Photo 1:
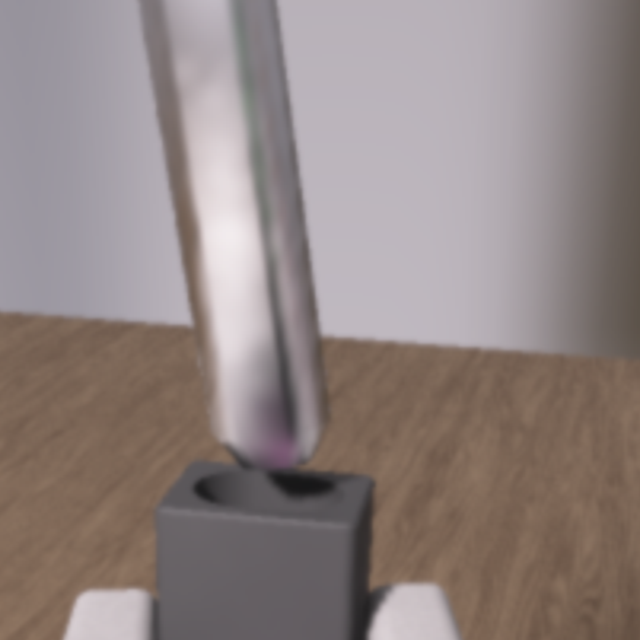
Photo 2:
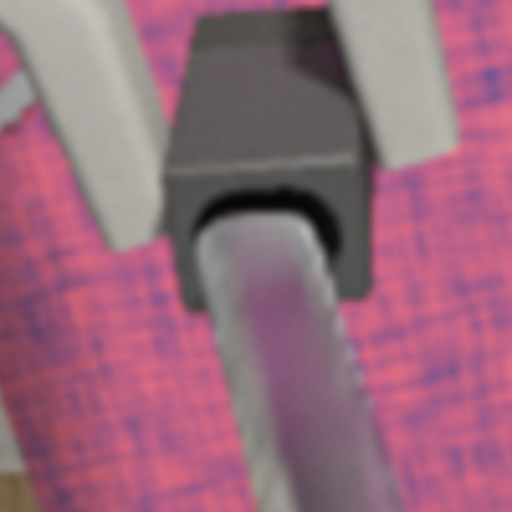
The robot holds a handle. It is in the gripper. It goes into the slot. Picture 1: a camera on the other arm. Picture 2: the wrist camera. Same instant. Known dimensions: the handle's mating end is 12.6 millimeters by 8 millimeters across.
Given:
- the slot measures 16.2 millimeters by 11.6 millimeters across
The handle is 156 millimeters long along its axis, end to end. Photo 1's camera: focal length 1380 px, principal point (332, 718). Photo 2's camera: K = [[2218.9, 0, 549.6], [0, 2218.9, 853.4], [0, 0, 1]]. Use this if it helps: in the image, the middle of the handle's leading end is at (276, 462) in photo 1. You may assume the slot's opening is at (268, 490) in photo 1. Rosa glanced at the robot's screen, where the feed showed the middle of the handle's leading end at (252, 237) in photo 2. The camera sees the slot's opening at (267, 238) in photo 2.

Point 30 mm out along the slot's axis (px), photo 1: (273, 191)
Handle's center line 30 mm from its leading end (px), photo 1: (229, 152)
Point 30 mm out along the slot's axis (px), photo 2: (252, 367)
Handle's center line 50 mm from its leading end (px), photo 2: (319, 468)
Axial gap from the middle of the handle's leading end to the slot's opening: 3.9 mm
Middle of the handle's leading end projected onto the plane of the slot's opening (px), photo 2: (254, 221)
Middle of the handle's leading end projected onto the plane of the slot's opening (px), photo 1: (276, 497)

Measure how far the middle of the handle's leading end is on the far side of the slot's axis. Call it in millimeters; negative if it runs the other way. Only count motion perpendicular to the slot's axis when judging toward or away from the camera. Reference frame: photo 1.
-2.2

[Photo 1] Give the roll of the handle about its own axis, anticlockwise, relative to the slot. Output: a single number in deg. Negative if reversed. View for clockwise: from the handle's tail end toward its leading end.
-3

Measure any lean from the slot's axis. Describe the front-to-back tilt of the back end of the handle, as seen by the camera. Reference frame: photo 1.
Leaning away from the camera

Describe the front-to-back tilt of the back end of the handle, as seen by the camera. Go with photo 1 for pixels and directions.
Leaning away from the camera

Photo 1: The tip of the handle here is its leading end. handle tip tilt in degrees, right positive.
9
